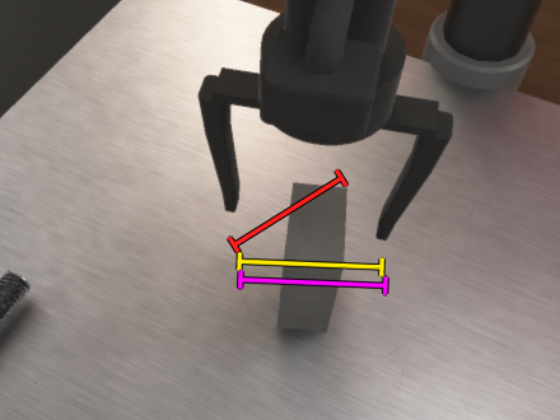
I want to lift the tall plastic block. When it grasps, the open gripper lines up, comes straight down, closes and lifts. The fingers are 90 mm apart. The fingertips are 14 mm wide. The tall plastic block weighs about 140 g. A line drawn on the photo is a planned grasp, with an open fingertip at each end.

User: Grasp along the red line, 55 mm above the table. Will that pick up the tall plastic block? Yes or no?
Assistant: No
